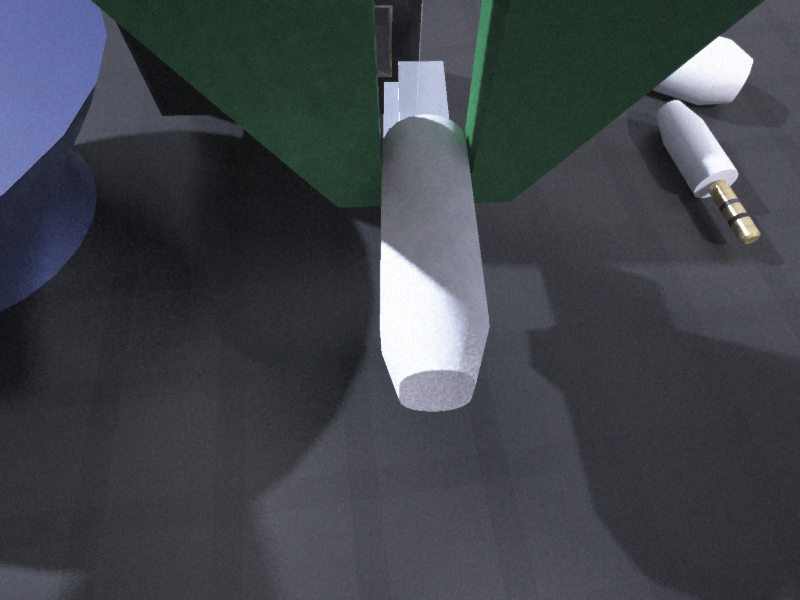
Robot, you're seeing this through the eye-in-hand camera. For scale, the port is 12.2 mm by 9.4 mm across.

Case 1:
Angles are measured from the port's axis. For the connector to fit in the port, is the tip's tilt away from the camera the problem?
Yes
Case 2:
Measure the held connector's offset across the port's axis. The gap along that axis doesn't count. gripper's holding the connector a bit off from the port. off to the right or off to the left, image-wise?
to the right
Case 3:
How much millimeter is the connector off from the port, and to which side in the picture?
8.0 mm to the right
